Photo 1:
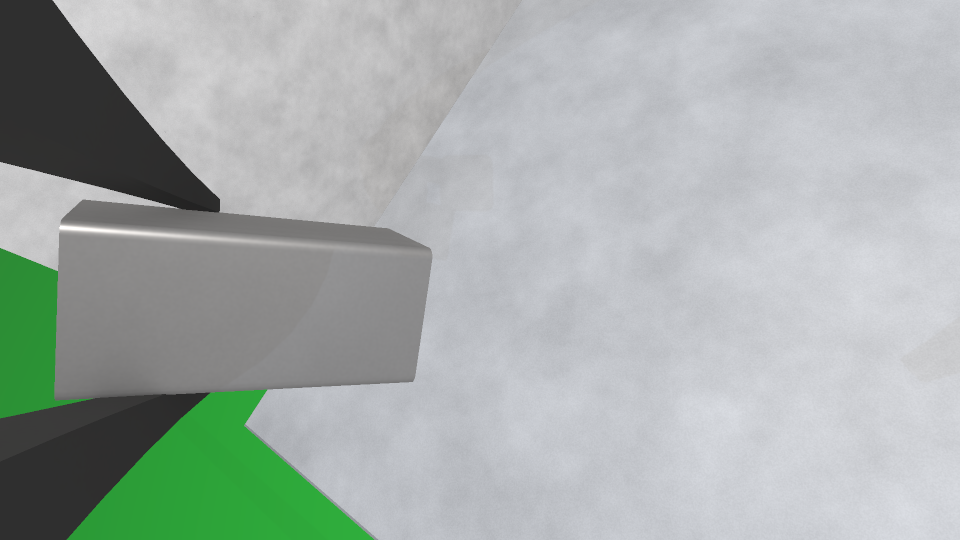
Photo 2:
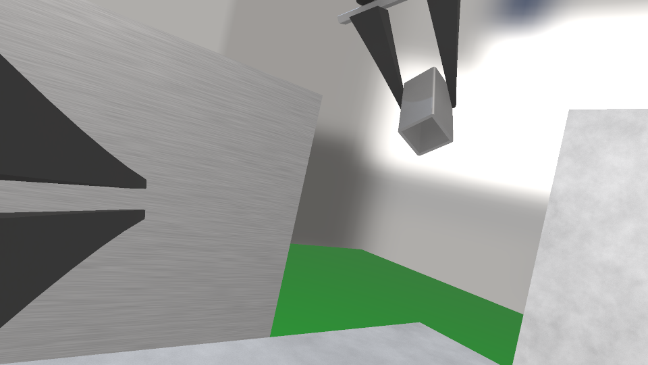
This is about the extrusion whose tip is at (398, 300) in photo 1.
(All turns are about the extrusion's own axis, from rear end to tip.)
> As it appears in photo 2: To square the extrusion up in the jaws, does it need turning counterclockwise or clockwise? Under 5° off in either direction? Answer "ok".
clockwise

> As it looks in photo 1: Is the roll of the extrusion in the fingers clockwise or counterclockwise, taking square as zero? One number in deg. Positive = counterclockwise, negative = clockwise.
-15.0

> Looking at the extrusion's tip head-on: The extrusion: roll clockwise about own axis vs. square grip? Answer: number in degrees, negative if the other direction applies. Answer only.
-15.0
